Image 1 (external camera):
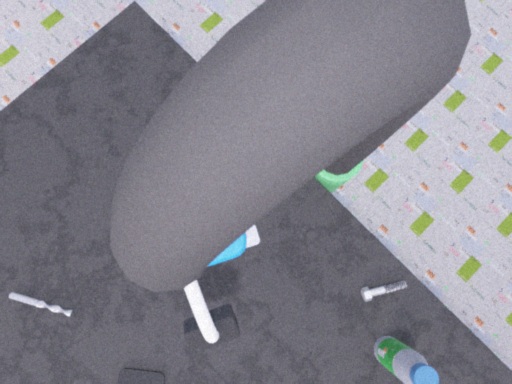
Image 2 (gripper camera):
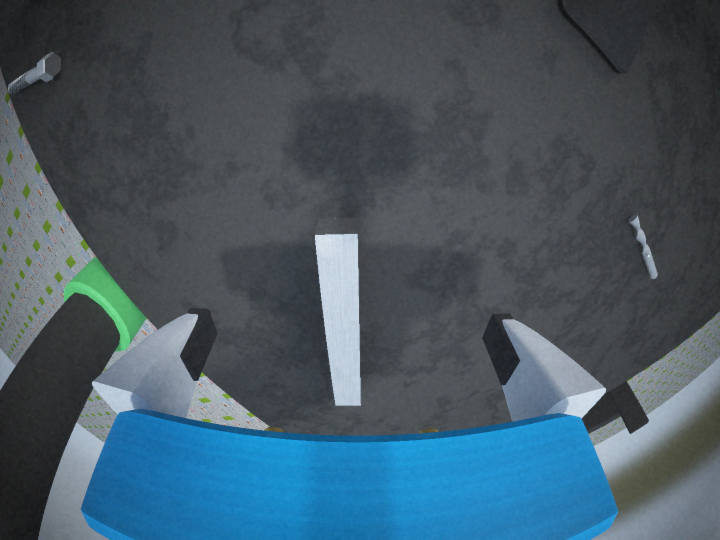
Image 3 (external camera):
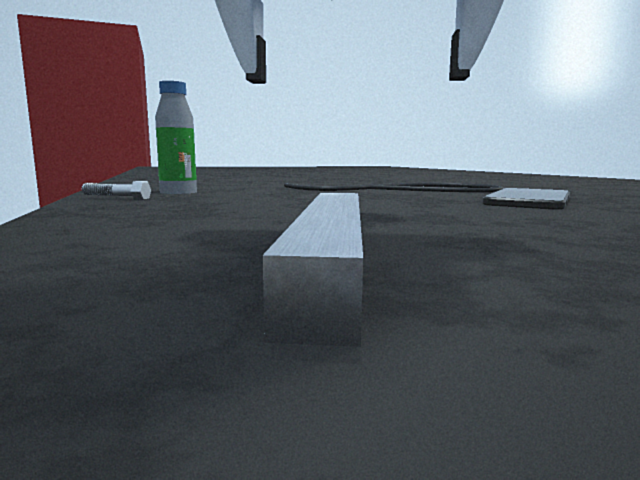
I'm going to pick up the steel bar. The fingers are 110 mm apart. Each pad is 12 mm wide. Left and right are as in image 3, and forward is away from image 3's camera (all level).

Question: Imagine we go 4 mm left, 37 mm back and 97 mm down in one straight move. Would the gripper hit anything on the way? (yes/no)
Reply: yes
